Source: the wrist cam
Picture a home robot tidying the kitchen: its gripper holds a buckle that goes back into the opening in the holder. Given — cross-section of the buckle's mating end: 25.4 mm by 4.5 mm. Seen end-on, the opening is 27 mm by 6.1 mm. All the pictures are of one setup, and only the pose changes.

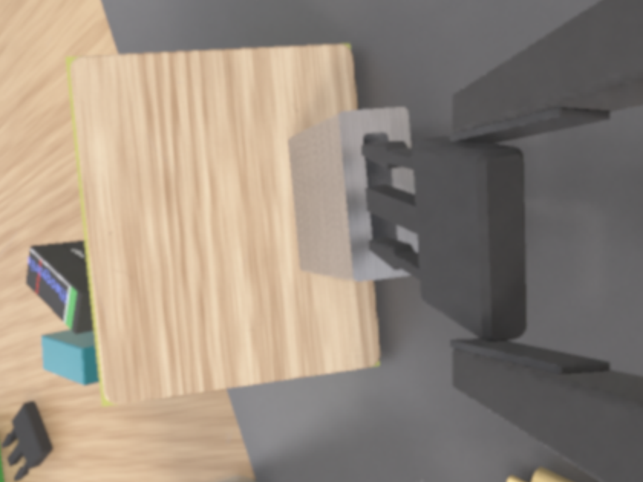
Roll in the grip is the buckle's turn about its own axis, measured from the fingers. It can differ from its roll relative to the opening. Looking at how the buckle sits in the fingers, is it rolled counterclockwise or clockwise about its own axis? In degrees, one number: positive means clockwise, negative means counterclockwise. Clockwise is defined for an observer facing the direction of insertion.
-10.1

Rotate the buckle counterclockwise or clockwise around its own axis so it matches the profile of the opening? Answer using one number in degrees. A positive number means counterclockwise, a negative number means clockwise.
-4.1

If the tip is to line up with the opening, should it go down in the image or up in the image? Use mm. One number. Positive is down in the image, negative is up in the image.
-1

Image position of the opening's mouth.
(380, 193)

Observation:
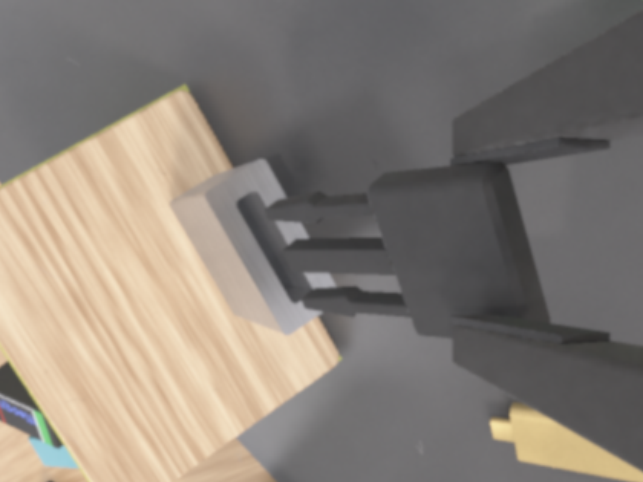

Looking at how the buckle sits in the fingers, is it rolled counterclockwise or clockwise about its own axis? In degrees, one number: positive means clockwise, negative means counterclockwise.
-29.7

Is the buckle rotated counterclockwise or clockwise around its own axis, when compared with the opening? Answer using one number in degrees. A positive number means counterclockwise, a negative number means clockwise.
-1.4

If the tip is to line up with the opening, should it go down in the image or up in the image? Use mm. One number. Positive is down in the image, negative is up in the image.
-1

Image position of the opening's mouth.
(275, 247)
